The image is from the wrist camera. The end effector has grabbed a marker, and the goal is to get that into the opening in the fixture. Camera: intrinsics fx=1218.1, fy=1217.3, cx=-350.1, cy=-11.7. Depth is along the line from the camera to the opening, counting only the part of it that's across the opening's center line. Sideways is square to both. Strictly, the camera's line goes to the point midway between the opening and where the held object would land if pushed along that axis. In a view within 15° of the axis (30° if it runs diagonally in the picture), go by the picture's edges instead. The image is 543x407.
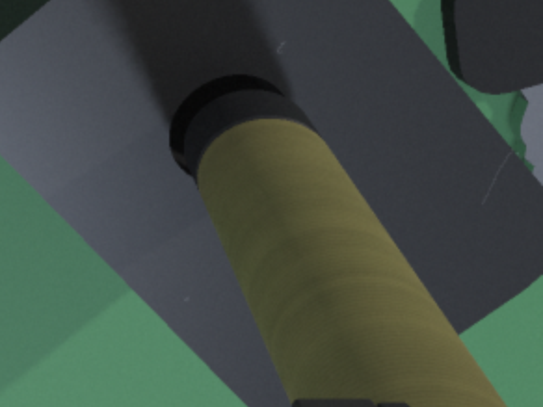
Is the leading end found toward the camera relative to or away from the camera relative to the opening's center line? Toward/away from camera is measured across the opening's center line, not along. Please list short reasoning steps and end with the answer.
Leading end at (246, 141), opening at (230, 130)
Gap along the axis ≈ 2.6 mm
Pushed straight in, it lands at (236, 132)
Its miss has a component of 5.9 px away from the camera
Scale that way ≈ 7.07 px/mm
Offset = 5.9 / 7.07 = 0.8 mm
So: away

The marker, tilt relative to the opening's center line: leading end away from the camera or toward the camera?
away

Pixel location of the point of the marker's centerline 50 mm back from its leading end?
(389, 399)

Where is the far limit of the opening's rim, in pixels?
(268, 167)

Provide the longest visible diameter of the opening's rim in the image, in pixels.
127 px

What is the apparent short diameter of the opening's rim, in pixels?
104 px

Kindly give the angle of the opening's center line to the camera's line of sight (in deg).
35 deg

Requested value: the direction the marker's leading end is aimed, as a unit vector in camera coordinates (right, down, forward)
[0.21, -0.32, 0.92]

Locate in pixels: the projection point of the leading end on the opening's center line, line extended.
(239, 139)
